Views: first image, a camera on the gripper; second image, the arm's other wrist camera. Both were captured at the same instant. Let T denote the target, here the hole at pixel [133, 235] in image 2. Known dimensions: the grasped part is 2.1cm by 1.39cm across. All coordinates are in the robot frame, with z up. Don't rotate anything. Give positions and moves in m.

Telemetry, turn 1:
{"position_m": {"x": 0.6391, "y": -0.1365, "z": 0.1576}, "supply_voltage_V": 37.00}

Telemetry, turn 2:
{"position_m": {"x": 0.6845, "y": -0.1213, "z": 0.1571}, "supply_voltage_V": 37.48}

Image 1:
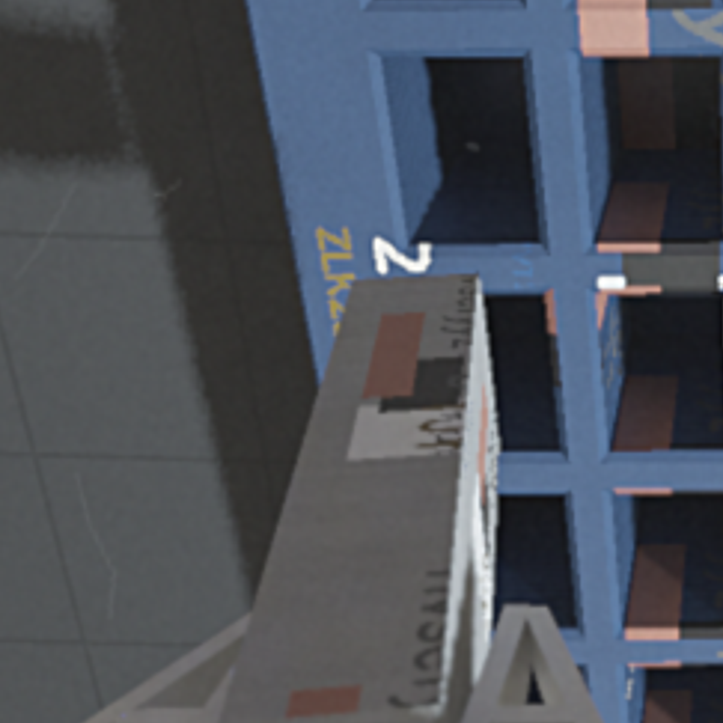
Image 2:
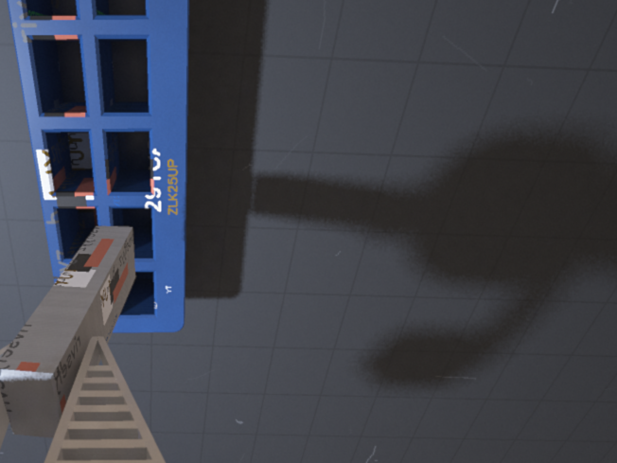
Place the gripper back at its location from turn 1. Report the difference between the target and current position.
{"x": -0.0454, "y": -0.0152, "z": 0.0005}
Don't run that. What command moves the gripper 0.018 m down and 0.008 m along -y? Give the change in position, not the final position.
{"x": 0.0000, "y": -0.0080, "z": -0.0180}
